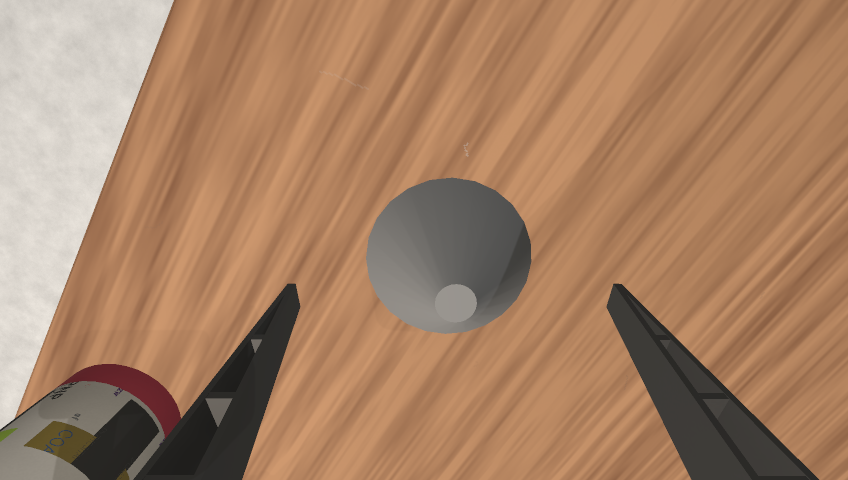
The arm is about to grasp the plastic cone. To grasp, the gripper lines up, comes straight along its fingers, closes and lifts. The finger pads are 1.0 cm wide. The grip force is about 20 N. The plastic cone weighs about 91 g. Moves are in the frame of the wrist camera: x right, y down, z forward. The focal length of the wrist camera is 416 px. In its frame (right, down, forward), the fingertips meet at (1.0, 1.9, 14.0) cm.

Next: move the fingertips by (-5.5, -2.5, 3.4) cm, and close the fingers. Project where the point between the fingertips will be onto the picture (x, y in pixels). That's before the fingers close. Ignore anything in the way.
(316, 225)

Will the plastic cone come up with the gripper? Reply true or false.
false
